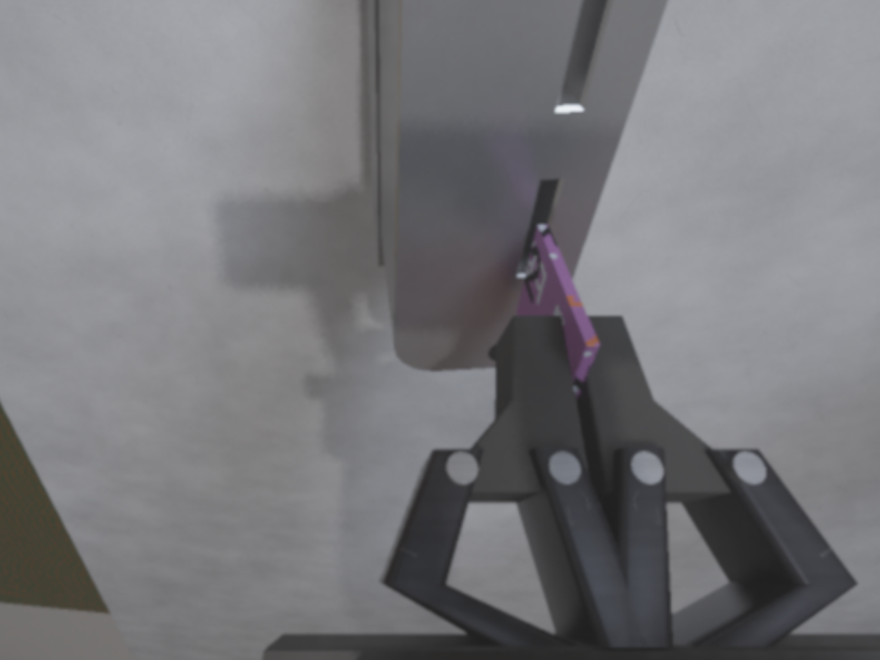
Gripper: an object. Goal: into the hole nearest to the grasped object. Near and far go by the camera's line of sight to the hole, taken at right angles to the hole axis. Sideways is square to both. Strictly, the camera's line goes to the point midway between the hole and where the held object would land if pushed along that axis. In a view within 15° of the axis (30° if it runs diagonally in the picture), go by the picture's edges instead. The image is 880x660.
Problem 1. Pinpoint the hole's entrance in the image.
[538, 232]
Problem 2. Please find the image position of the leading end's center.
[531, 270]
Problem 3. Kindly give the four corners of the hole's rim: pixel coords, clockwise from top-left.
[541, 182], [560, 181], [535, 274], [518, 275]
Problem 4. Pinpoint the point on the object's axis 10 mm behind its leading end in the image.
[542, 303]
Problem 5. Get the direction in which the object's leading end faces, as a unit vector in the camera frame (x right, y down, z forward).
[0.00, -0.65, 0.76]
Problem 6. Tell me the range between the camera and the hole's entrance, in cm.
12.2 cm
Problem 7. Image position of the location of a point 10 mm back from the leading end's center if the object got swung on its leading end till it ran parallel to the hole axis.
[543, 306]
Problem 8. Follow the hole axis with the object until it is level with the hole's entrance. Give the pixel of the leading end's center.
[528, 262]
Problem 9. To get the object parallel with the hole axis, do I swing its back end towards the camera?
no
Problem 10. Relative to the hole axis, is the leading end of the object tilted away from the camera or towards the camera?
away
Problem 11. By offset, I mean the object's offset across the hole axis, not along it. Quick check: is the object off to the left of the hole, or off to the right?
It's off to the left.
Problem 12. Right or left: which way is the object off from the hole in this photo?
It's off to the left.
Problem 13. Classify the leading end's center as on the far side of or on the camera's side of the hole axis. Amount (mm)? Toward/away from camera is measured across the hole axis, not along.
far side, 7.9 mm
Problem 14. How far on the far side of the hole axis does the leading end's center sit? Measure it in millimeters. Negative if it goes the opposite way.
7.9
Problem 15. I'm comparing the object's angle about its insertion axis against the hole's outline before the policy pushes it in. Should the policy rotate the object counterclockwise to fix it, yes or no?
Yes.
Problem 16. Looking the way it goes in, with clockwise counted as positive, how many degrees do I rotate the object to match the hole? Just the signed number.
-2
